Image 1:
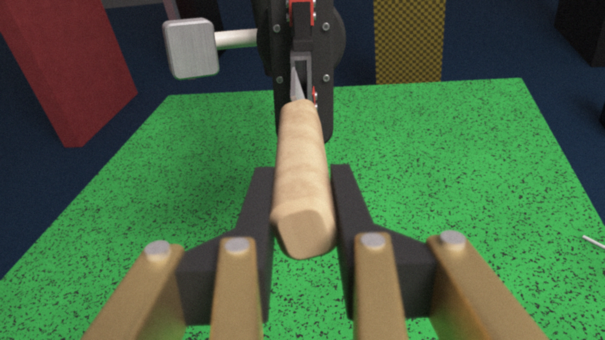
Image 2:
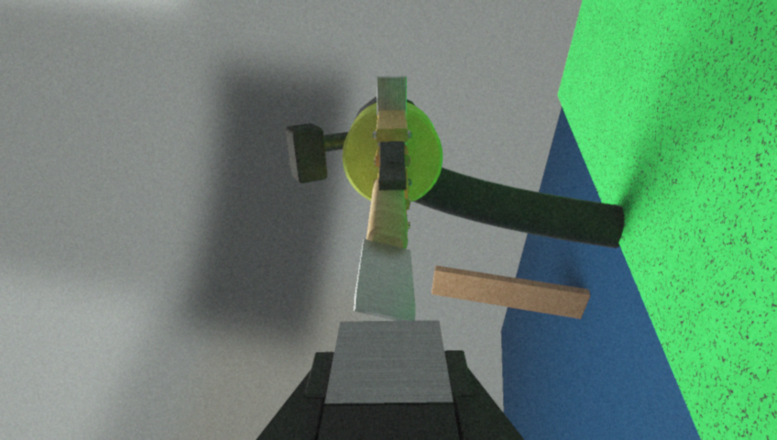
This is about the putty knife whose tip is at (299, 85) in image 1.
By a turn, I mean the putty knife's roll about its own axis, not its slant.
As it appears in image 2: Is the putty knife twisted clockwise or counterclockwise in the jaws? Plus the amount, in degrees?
Clockwise, 16°
